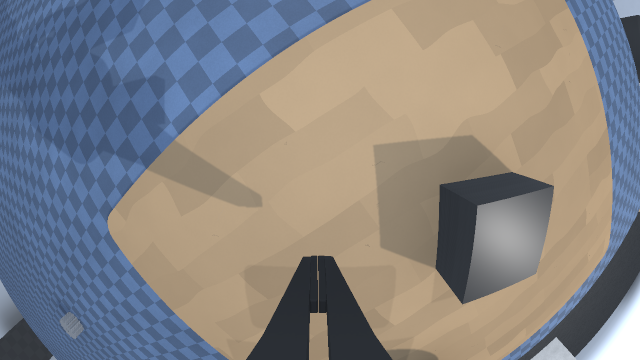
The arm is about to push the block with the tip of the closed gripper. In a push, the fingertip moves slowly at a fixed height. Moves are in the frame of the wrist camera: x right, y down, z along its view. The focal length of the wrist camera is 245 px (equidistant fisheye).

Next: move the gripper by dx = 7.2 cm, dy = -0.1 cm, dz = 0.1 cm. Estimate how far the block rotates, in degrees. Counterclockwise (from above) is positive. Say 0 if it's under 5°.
0

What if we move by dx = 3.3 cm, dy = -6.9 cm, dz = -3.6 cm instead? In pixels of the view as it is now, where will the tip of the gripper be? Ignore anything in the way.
(443, 29)

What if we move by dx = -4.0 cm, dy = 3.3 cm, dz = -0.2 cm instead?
(221, 329)

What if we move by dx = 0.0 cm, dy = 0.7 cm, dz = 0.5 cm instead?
(317, 273)
